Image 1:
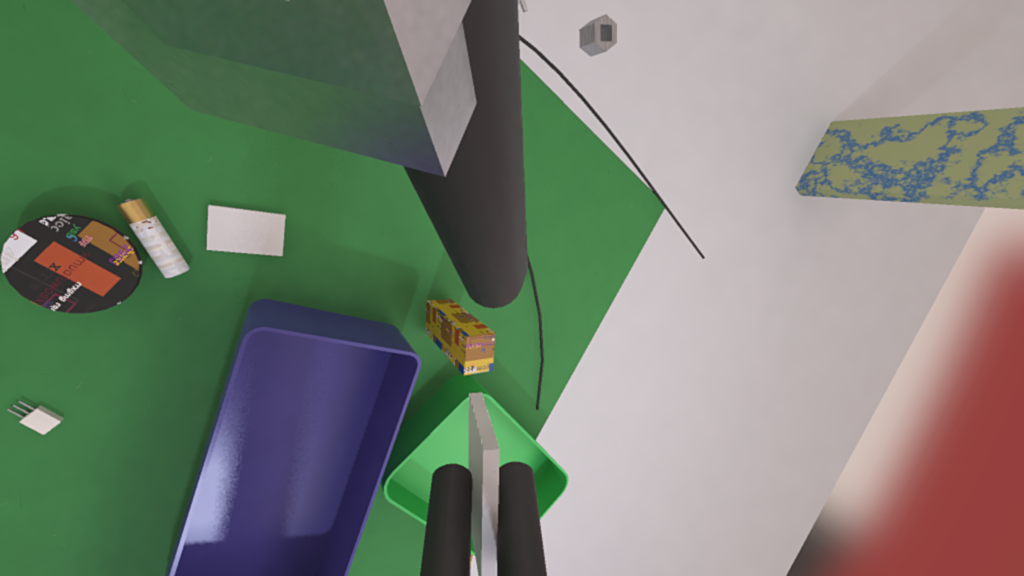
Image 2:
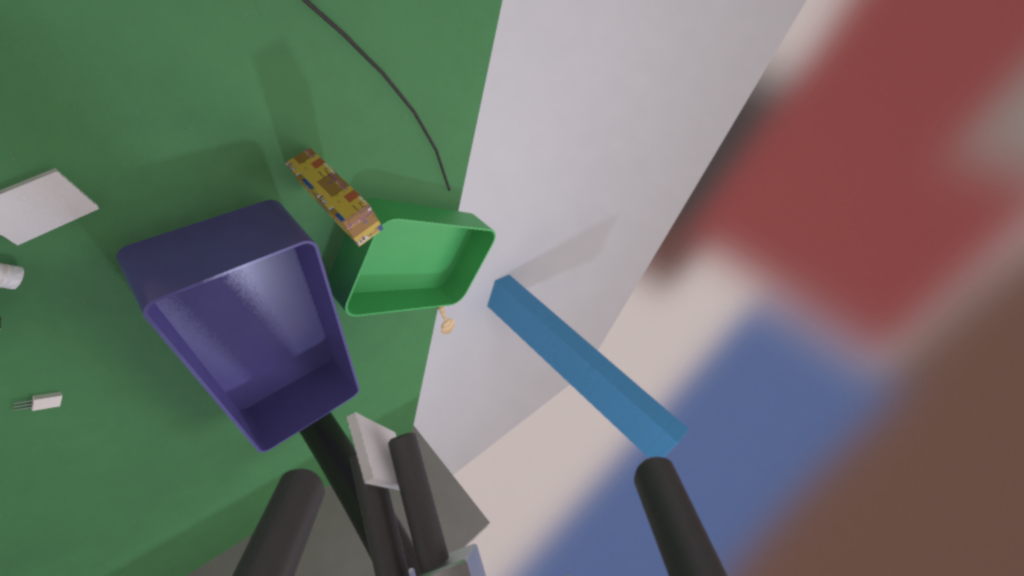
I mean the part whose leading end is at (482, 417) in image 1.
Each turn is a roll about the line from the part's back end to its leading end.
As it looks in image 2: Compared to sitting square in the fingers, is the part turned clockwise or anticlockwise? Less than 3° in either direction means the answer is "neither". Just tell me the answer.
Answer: Anticlockwise
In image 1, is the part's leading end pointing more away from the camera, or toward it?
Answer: Toward
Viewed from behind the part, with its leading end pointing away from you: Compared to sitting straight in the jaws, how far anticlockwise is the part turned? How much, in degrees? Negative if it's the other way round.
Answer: -9
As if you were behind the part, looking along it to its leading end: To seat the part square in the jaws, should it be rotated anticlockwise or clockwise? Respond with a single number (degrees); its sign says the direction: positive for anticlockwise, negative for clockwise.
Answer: +9
